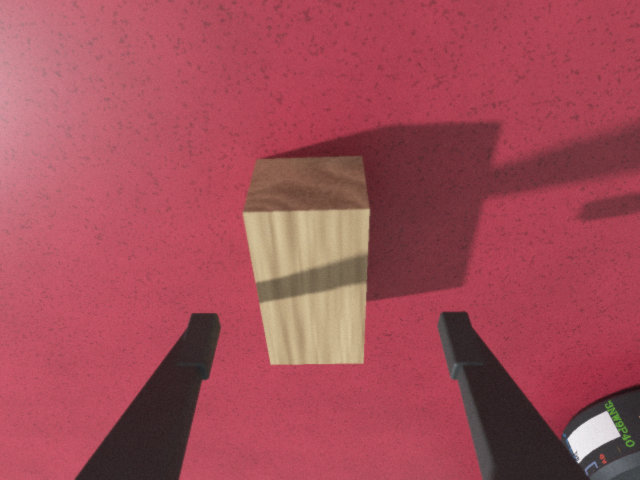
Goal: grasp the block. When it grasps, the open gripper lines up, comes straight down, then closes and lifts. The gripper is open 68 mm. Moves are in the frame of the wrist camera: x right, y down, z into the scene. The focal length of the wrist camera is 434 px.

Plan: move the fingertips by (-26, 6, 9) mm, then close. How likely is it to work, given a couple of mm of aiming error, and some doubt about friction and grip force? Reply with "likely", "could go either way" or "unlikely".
unlikely

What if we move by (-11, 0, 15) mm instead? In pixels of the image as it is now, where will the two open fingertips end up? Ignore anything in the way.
(197, 312) and (393, 311)
